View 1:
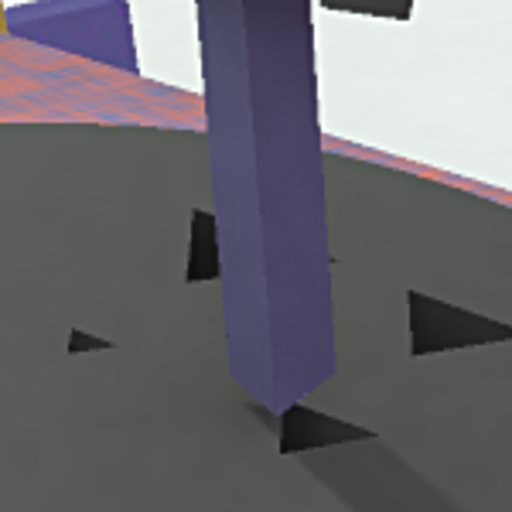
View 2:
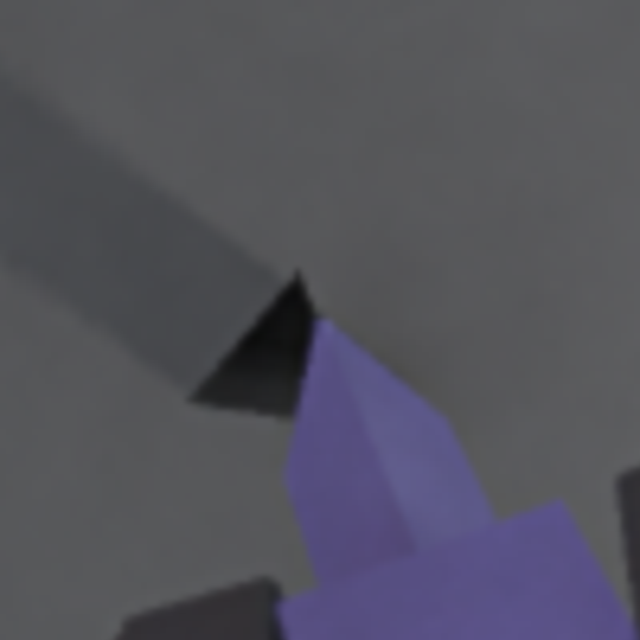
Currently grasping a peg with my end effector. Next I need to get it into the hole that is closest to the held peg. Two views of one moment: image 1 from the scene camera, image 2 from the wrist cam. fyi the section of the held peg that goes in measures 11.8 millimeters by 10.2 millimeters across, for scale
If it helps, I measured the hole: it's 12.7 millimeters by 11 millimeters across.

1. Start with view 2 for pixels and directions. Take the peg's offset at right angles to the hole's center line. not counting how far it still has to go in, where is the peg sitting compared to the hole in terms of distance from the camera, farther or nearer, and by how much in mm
farther, 0.8 mm
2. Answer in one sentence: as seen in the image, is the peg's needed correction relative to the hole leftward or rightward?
Its needed correction is leftward.
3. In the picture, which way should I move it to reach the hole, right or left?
left
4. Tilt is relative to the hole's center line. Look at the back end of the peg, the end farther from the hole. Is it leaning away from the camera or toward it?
Toward it
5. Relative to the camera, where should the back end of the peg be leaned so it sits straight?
Away from the camera
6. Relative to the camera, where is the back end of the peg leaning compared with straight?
Toward the camera
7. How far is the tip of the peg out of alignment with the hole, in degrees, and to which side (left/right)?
9 degrees, left
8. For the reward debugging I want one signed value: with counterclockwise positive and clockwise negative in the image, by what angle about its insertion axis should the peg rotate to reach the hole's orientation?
-27°
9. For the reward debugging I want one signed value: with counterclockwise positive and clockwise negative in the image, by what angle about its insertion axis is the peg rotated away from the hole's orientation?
27°
